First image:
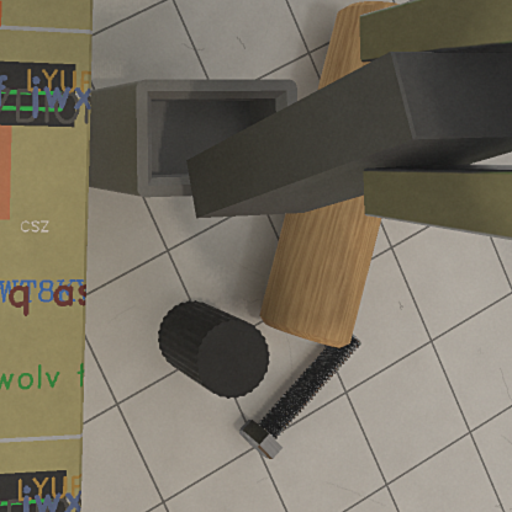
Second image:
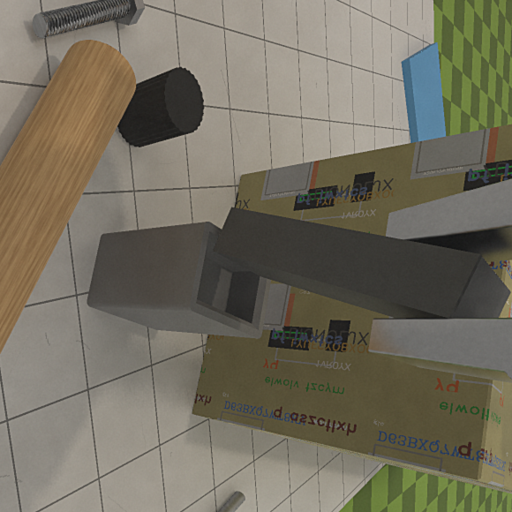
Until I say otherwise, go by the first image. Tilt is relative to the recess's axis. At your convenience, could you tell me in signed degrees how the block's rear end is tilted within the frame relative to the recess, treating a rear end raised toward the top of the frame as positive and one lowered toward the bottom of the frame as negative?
+16°

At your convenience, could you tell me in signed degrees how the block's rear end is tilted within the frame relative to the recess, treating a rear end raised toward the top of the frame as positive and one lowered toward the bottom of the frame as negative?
+16°

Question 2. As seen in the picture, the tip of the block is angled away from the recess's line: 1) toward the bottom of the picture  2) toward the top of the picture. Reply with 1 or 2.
1

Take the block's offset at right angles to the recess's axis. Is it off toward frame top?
No

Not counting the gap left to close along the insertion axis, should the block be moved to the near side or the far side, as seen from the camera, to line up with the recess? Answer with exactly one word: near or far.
near

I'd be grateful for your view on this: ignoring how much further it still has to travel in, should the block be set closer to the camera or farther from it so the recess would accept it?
closer
